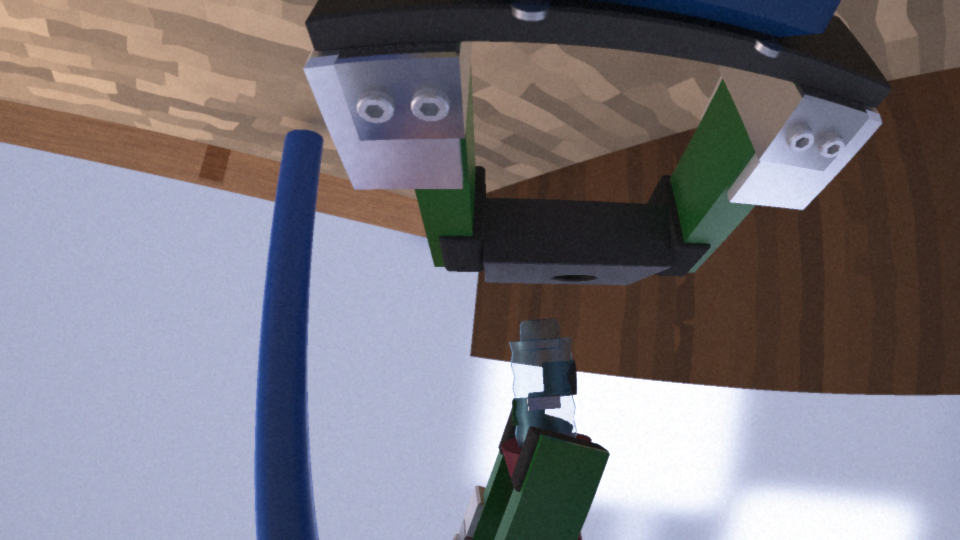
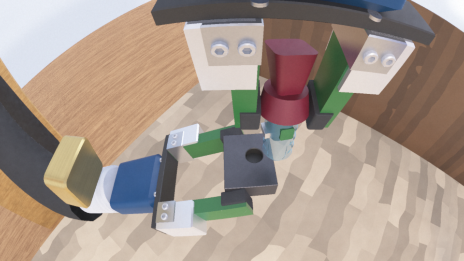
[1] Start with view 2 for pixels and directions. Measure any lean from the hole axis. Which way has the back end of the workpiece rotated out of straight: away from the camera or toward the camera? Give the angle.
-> Away from the camera, 5.2°
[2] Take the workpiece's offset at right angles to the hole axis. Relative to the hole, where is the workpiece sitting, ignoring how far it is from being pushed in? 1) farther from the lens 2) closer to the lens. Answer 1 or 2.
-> 2
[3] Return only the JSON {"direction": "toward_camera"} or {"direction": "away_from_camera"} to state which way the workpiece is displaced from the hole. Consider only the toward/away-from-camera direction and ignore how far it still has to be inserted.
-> {"direction": "toward_camera"}
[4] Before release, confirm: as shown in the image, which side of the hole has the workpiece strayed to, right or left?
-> Right
